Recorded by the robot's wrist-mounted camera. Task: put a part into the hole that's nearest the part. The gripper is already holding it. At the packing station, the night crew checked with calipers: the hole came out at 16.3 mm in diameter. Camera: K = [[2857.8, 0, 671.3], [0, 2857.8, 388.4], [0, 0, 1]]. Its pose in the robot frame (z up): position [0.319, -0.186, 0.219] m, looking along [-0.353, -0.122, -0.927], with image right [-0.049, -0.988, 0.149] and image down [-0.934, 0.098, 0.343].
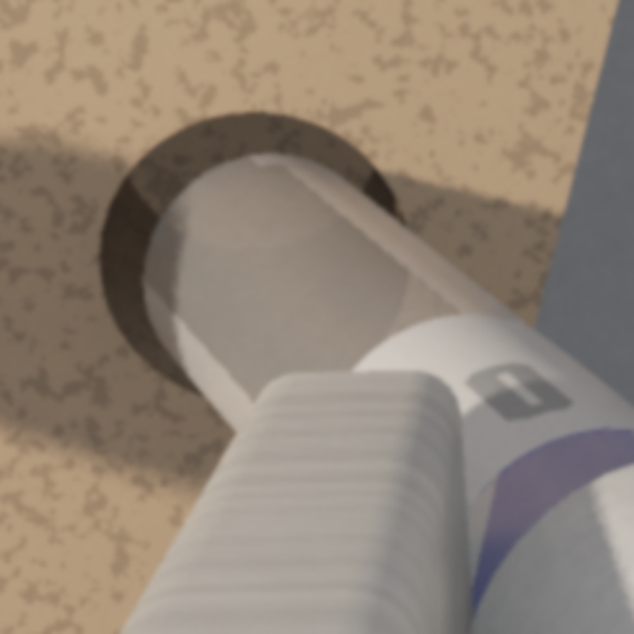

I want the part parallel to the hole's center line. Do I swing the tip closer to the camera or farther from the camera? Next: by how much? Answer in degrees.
closer, 1°
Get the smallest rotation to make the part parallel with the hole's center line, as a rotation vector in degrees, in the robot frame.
[-15, -1, 0]
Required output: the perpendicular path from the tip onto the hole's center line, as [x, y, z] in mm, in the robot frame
[0.0, 0.2, 0.0]
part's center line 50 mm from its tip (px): (625, 622)
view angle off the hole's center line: 18°
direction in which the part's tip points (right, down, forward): [-0.40, -0.30, 0.87]
